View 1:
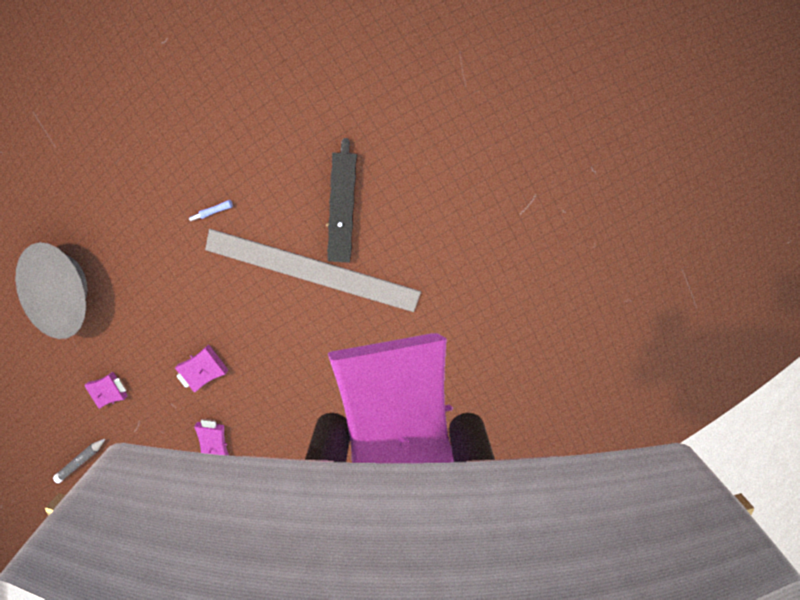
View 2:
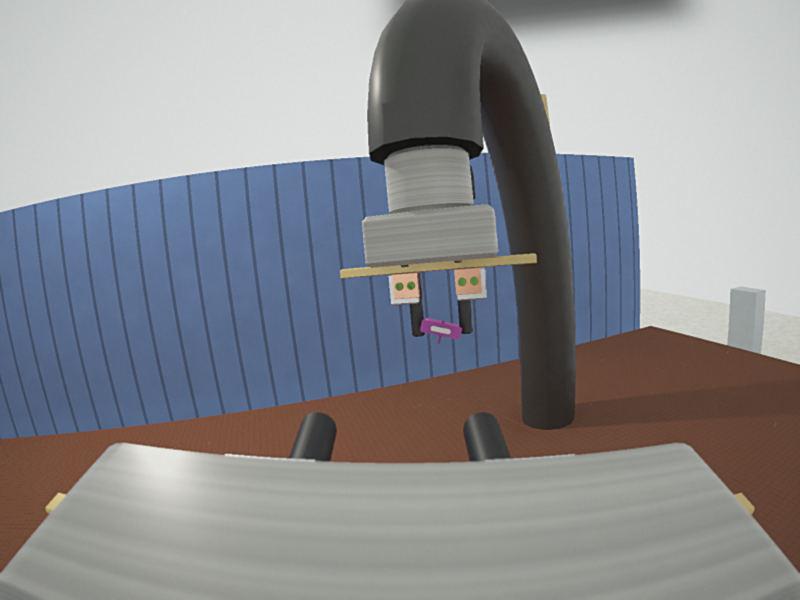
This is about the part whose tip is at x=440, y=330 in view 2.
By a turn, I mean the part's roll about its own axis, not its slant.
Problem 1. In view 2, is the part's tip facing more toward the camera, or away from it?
Toward
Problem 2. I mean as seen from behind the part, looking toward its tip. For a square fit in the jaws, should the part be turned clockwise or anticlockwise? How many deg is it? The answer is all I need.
Clockwise, 15.6°
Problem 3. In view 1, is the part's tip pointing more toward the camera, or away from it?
Away
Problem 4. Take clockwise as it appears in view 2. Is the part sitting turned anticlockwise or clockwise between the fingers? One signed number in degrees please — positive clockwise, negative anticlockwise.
15.6
